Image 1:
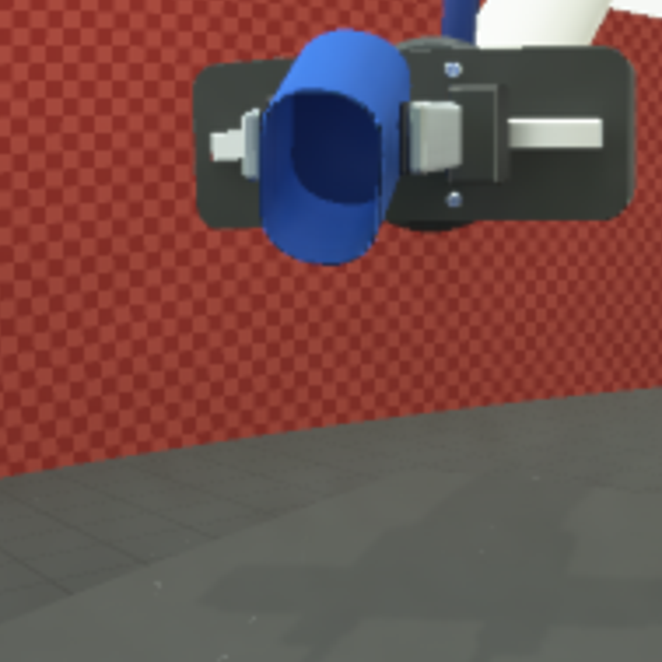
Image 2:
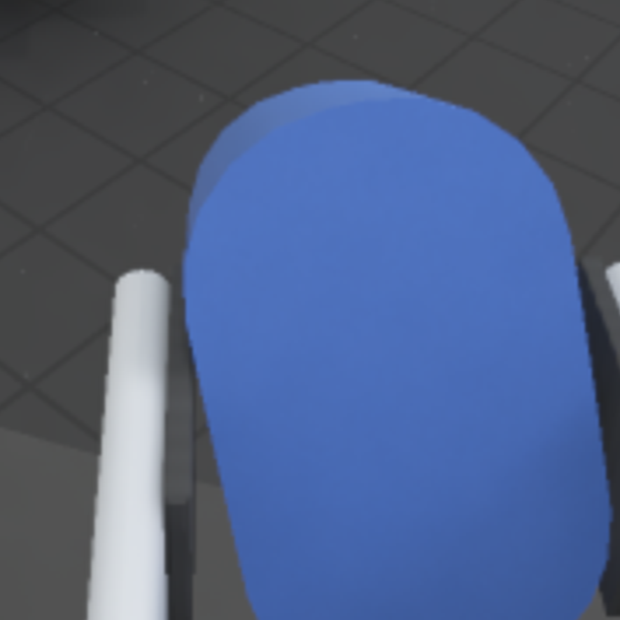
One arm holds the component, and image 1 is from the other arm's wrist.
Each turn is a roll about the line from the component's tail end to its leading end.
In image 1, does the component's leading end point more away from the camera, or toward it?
toward

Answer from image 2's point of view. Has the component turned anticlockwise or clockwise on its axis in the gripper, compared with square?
anticlockwise

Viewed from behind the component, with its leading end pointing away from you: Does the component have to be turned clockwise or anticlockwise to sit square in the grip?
clockwise
